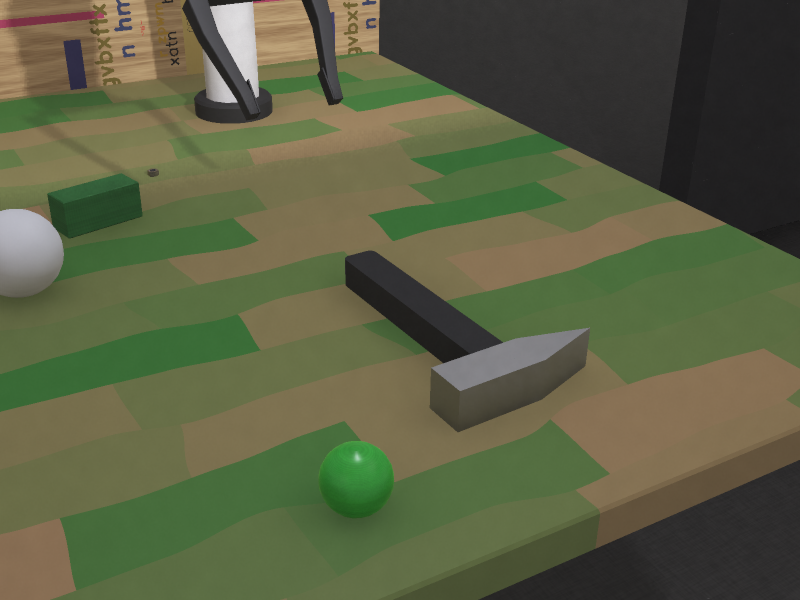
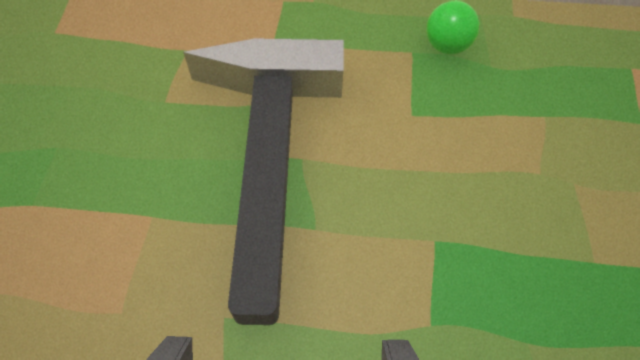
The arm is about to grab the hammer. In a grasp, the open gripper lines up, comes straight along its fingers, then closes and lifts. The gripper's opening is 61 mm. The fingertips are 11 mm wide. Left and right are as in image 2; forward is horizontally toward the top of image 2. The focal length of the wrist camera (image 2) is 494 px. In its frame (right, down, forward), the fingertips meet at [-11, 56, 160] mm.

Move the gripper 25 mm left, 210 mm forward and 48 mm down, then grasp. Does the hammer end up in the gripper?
No
